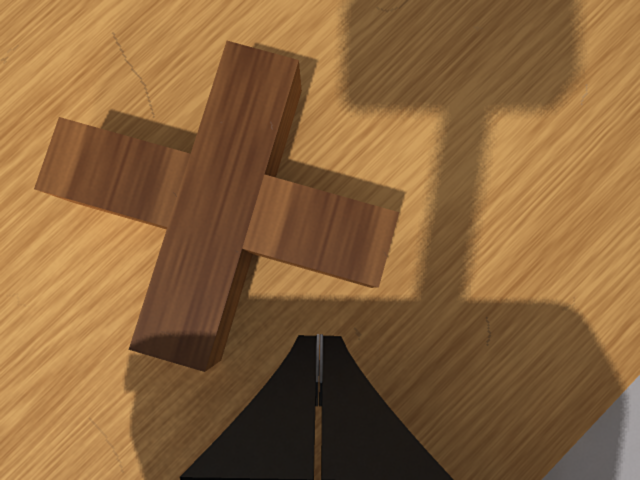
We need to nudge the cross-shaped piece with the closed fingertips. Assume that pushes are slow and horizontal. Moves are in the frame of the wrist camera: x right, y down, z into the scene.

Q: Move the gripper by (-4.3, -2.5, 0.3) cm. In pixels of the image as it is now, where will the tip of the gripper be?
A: (161, 252)

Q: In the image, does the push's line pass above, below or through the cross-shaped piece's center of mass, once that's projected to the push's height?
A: Below it

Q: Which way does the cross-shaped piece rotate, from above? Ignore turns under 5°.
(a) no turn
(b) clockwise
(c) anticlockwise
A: b

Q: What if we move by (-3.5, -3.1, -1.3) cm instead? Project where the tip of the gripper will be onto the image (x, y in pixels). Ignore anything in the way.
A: (173, 230)
